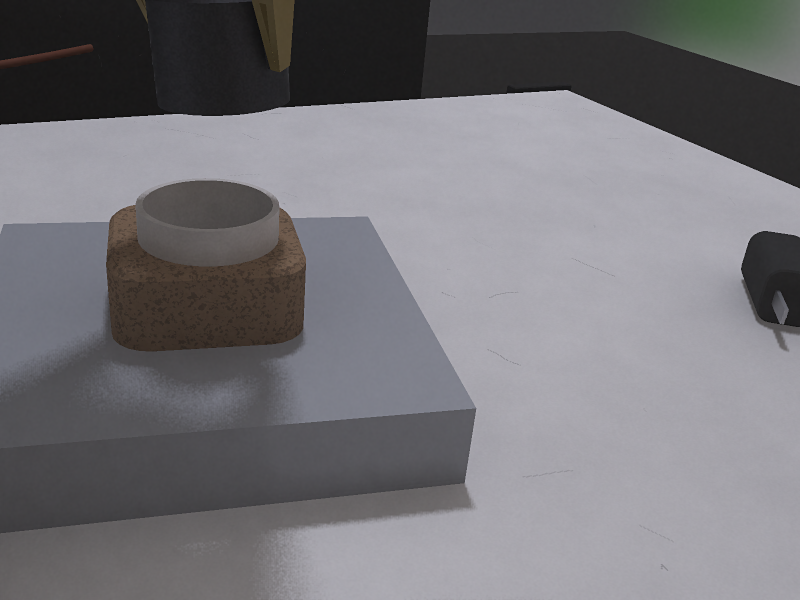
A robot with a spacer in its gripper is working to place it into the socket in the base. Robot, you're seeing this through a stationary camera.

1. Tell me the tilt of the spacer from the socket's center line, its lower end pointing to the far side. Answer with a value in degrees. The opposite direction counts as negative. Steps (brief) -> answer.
If it were straight, the spacer would be seen about 74° from end-on
It's seen about 78° from end-on
Its rear end leans 78 - 74 = 4° to the far side, so its lower end points to the near side
=> -4

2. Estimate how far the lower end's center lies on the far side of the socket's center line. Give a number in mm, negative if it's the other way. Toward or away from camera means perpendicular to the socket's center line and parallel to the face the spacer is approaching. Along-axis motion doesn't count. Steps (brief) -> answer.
Lower end at [224, 100], socket at [208, 203]
Gap along the axis ≈ 28.9 mm
Pushed straight in, it lands at [225, 196]
Its miss has a component of 7.0 px to the far side
Scale that way ≈ 1.28 px/mm
Offset = 7.0 / 1.28 = 5.5 mm
=> 5.5

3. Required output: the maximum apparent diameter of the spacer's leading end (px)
132

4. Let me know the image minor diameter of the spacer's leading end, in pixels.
28

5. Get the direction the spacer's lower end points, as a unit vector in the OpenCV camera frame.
[0.00, 0.90, 0.43]

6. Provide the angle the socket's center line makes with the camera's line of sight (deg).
68

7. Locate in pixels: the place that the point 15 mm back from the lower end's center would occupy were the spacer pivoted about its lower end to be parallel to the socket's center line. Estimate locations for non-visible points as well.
[224, 46]
